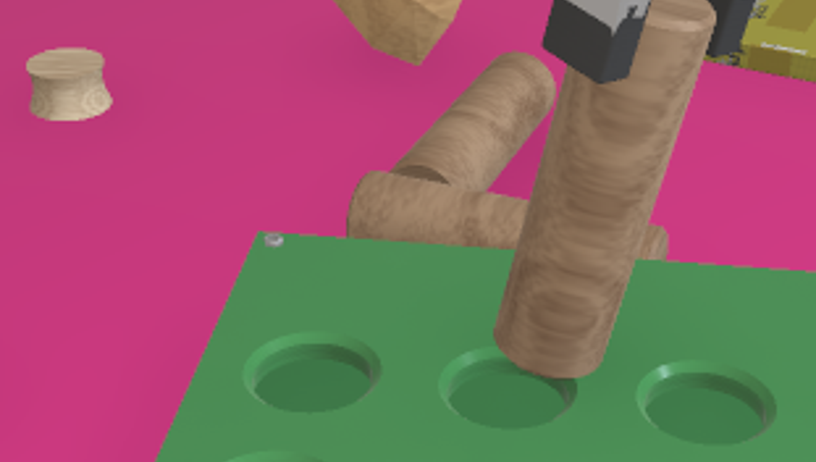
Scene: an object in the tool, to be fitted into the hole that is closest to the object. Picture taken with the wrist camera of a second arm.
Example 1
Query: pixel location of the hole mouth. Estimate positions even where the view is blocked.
(507, 385)
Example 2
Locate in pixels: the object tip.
(546, 347)
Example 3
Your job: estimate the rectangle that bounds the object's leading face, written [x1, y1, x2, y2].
[497, 316, 595, 379]
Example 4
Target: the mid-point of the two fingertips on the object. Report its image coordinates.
(642, 49)
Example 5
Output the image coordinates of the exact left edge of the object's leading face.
(497, 336)
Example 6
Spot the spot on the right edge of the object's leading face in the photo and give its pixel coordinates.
(595, 357)
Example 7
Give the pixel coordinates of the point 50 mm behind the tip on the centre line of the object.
(603, 161)
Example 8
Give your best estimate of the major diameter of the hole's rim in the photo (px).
121 px
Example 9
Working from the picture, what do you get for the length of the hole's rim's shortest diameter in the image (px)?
72 px
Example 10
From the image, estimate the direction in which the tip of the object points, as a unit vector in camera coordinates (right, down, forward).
[-0.22, 0.80, 0.56]
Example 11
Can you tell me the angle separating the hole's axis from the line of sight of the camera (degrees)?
53°
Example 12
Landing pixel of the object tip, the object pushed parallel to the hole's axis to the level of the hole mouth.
(546, 355)
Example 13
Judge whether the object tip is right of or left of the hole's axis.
Right
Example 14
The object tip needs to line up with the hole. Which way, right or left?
Left
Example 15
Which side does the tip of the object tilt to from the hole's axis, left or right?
Left
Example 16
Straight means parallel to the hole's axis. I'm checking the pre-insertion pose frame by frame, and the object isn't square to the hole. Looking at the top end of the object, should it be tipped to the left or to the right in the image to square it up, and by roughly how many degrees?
To the left, about 11°
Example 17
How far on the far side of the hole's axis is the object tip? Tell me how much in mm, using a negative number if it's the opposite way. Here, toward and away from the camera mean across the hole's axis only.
12
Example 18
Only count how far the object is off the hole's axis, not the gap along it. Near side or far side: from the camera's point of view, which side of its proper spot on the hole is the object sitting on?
Far side
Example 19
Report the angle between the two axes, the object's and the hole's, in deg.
11°
